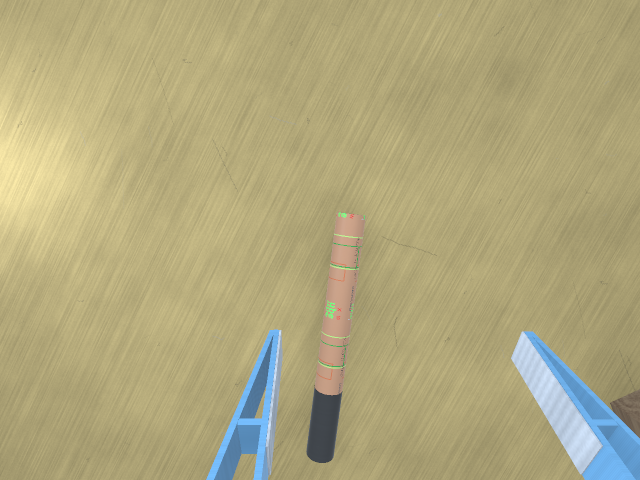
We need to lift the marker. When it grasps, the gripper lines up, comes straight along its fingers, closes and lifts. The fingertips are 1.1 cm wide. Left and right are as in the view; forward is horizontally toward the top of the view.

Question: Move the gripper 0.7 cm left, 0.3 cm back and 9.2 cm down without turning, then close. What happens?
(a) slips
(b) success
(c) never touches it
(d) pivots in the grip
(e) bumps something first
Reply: b
